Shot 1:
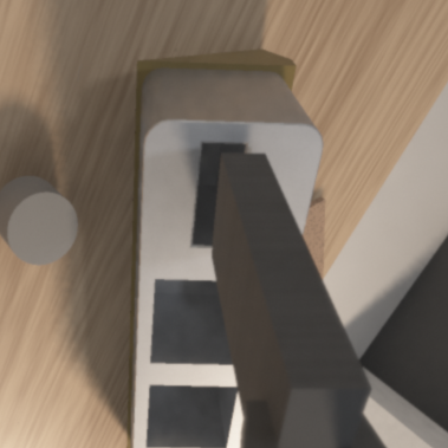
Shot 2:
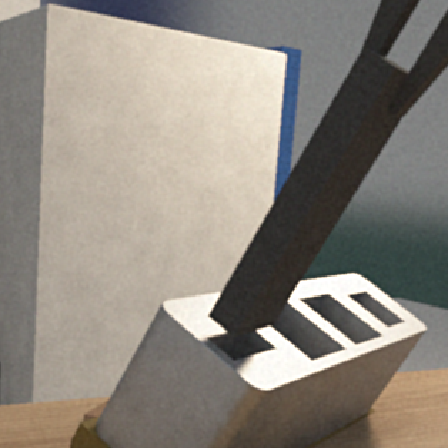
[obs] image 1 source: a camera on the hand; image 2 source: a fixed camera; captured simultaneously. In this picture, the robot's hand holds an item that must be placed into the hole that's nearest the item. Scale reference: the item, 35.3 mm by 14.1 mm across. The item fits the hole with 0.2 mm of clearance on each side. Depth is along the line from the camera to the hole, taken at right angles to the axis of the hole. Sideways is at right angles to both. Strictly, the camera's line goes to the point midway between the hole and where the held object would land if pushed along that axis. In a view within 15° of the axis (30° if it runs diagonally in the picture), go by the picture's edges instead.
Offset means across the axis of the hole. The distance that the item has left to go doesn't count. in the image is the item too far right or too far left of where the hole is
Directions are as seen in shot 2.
too far left

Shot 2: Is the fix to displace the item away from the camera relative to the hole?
No

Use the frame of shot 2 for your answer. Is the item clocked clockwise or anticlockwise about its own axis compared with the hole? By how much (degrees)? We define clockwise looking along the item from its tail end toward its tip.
Anticlockwise, 2°
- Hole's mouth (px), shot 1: (217, 198)
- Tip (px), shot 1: (236, 207)
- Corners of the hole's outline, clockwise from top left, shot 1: (202, 143), (246, 144), (231, 247), (191, 246)
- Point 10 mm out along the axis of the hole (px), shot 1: (220, 210)
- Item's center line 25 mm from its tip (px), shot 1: (246, 241)
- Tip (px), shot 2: (241, 321)
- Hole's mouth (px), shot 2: (243, 343)
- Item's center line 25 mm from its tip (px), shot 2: (271, 272)
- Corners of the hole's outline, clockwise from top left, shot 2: (208, 337), (252, 327), (276, 347), (234, 359)
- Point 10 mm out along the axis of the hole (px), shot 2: (255, 324)
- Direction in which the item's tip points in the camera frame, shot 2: [-0.49, 0.79, 0.37]
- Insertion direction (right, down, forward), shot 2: [-0.49, 0.79, 0.37]
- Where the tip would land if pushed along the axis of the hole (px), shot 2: (233, 334)
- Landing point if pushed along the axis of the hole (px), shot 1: (234, 198)
